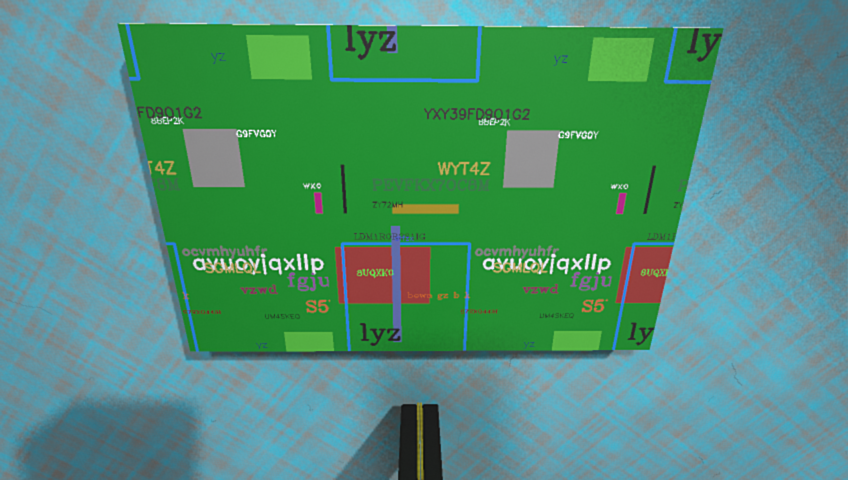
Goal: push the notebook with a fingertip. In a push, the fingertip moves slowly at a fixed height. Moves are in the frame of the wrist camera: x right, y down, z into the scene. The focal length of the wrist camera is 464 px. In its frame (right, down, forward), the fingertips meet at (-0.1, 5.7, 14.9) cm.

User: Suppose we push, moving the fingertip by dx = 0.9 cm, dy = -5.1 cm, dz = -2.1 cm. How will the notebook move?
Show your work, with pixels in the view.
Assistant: The push goes from (419, 417) to (452, 262).
In the view, it goes mostly up.
The center of mass is at (422, 203).
The push's line passes right of the center of mass.
Pushing up, right of the center of mass, turns it counterclockwise.
Answer: It slides, and turns counterclockwise by about 5° (seen from above).

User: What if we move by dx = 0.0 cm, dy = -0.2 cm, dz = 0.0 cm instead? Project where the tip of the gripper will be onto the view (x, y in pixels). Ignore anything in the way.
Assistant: (419, 410)

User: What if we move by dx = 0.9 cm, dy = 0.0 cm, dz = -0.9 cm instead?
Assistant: (450, 429)

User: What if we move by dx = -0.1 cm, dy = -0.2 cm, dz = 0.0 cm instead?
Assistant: (415, 410)
